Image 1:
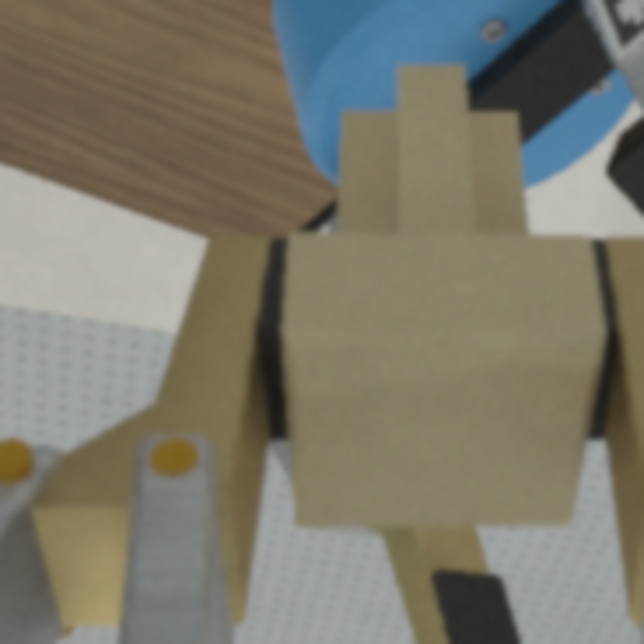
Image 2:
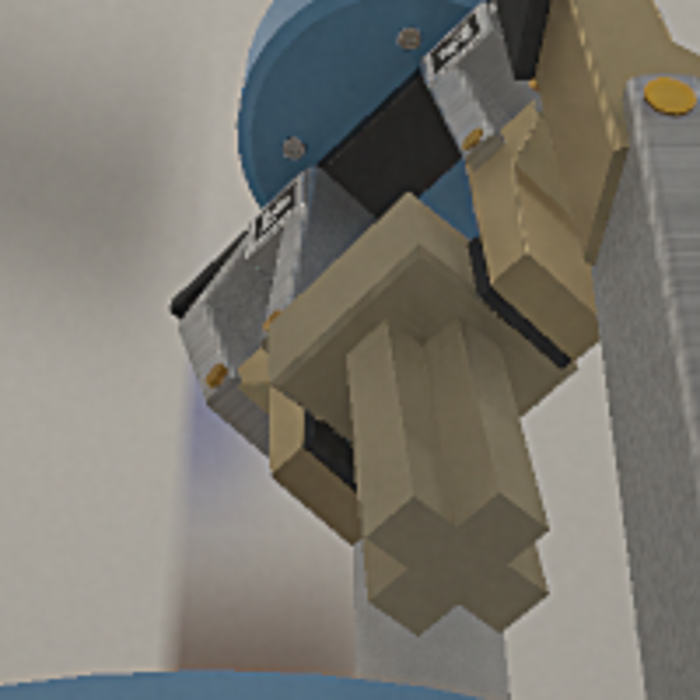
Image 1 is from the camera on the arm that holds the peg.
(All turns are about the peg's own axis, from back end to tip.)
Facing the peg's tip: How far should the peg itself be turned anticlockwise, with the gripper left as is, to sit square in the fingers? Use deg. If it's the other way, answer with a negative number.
-2
